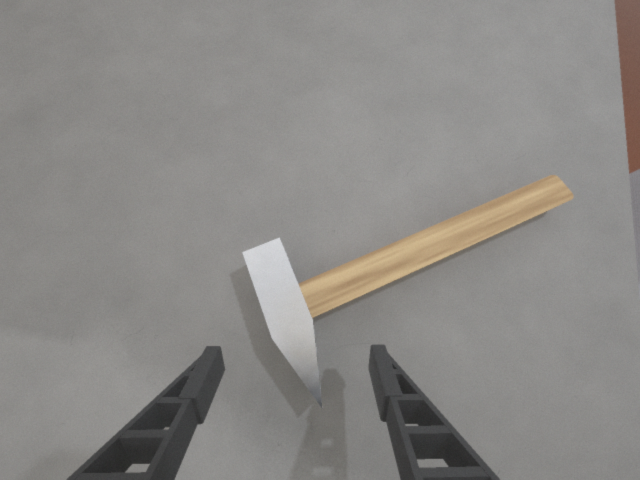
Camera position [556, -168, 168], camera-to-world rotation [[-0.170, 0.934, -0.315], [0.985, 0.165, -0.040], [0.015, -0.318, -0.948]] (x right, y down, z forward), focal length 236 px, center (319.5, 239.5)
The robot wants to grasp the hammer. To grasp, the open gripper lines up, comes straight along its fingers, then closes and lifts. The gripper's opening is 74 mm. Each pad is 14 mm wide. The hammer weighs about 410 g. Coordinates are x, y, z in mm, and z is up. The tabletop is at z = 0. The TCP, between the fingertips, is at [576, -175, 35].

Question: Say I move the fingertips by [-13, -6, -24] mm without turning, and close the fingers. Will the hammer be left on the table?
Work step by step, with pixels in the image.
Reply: Open fingertips: [234, 328] and [353, 327]
Their height above the table: 11 mm
Way in: clear.
The fingers overlap it by 24 mm from their tips.
Width at the pads: 29 mm
Once gripped, the pads press on it about 5° from head-on.
Weight: about 410 g
Center of mass: [306, 295]
The pads can hold that.
Answer: No

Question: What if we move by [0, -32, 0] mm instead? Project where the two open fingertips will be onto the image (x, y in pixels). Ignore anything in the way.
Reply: [162, 346] and [307, 345]

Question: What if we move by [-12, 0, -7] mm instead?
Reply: [234, 332] and [368, 331]

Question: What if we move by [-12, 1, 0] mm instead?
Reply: [233, 332] and [373, 331]

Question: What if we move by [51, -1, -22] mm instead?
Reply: [207, 457] and [347, 454]
